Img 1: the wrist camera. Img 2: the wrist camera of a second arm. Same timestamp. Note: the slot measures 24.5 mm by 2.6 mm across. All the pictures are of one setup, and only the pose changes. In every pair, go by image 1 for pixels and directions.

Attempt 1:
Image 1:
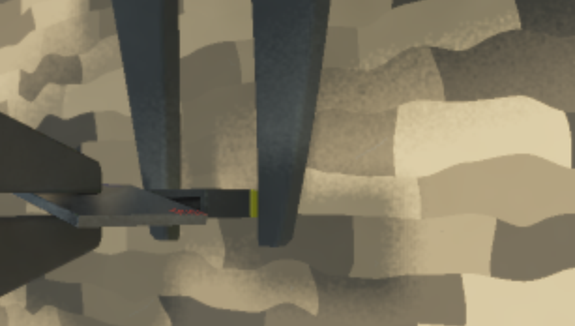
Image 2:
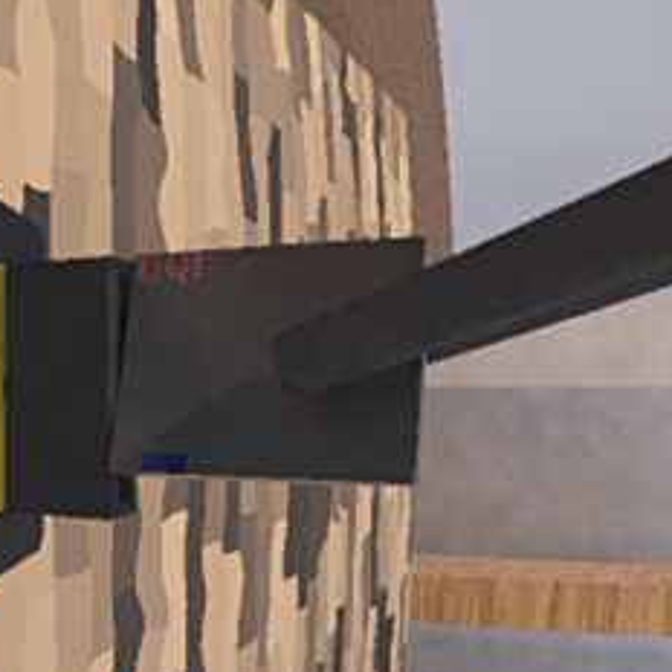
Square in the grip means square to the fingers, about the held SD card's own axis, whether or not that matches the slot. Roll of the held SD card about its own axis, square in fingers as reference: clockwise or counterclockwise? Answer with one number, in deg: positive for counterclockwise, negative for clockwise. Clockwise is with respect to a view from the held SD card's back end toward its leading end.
-15

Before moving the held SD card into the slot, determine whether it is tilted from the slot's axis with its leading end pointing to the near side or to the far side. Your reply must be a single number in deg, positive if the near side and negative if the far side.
0

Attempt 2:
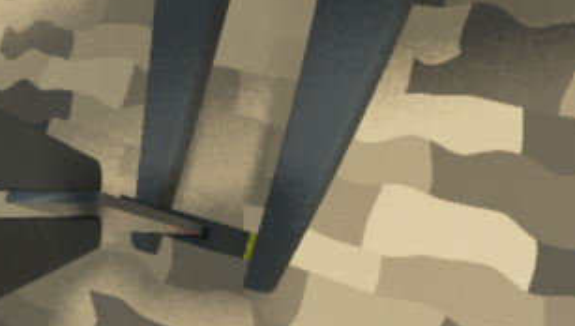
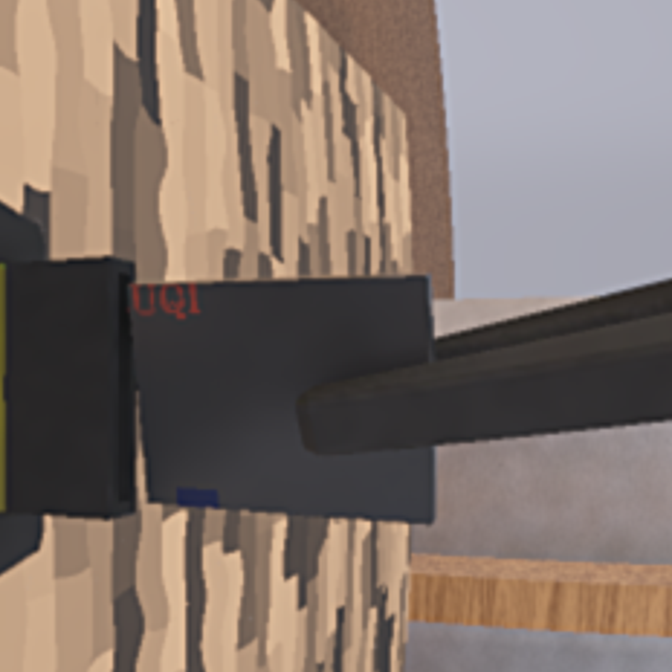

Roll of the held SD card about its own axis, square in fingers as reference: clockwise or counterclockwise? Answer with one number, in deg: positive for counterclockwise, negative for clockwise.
-1

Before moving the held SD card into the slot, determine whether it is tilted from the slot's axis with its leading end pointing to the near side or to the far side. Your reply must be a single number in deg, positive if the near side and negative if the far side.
1

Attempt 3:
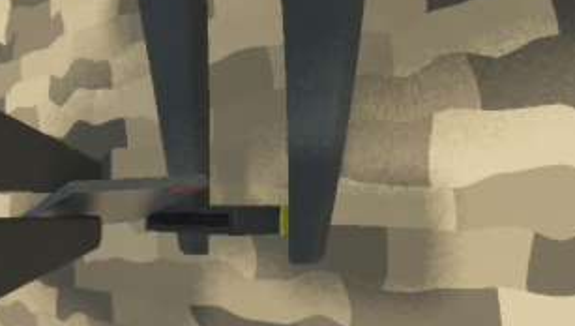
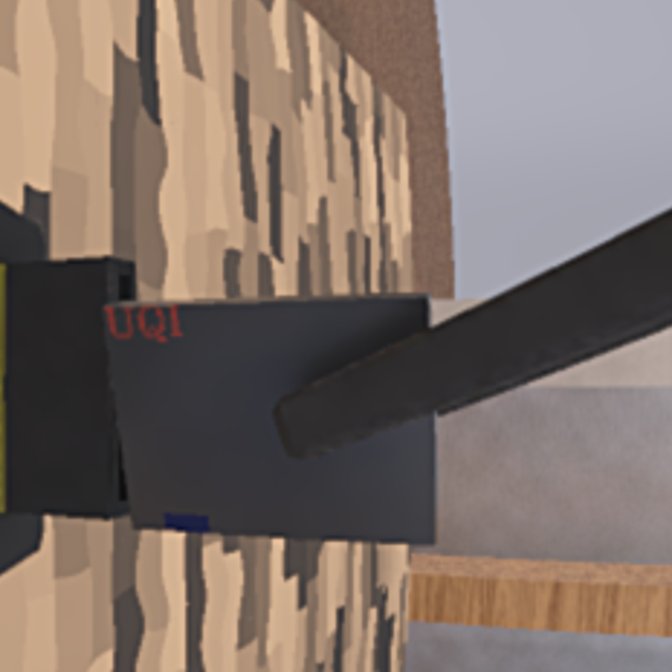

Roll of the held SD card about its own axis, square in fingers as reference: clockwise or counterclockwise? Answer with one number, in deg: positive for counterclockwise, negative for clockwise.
19

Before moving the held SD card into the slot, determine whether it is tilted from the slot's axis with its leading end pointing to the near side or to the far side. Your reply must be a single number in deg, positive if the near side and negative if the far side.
0
